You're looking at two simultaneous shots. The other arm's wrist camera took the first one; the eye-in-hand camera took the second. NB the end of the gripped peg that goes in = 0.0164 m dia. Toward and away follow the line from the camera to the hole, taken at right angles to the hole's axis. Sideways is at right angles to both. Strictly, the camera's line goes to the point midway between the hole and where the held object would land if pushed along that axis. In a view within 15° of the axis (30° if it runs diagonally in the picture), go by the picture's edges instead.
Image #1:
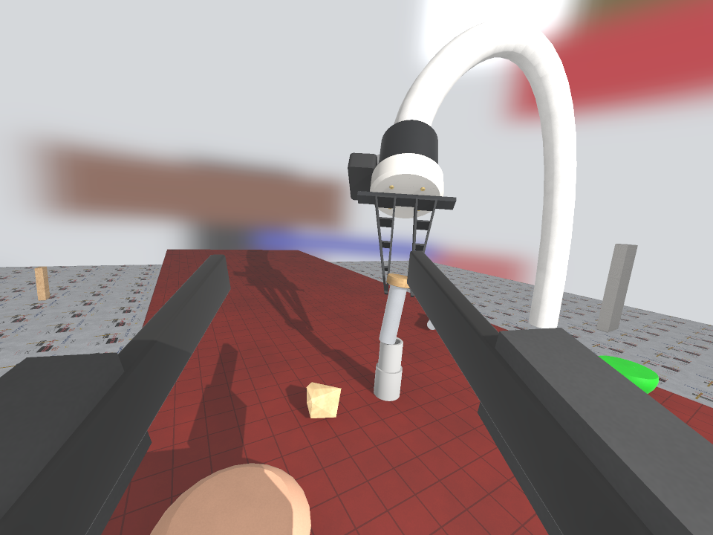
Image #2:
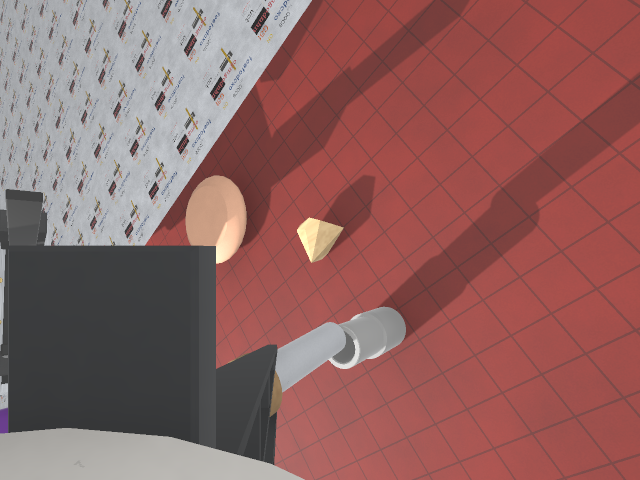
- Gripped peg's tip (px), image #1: (387, 340)
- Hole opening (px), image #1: (391, 340)
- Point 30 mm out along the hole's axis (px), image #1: (394, 312)
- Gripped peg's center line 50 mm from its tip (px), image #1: (397, 292)
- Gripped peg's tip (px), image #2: (332, 337)
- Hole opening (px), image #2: (340, 347)
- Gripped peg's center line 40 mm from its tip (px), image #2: (286, 366)
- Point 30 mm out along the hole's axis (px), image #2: (307, 361)
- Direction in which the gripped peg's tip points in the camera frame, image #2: [0.56, -0.11, 0.82]
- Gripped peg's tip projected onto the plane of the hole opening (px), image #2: (333, 336)
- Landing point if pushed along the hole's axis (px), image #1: (386, 341)
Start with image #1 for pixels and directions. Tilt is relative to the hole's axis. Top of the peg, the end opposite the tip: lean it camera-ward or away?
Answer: Camera-ward
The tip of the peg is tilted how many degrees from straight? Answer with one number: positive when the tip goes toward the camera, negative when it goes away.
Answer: +2°
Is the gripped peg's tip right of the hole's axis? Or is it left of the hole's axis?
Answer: Left
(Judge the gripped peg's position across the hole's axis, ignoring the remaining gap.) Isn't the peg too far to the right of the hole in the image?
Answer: No
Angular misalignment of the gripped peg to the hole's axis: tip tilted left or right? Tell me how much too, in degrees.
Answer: Left, 6°
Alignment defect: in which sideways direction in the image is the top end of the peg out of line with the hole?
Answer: Right
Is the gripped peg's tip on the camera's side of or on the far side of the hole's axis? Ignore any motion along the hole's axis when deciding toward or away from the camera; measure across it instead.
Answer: Camera's side
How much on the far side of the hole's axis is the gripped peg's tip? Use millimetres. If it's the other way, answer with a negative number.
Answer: -4.6
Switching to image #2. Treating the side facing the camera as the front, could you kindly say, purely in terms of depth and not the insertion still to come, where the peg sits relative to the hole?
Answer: Behind it
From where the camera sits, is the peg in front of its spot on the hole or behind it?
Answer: behind
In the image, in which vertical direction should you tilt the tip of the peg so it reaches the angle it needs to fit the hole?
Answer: Down
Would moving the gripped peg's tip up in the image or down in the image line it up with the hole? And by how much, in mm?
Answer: Down, 6.4 mm
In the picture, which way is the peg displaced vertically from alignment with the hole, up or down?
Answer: Up
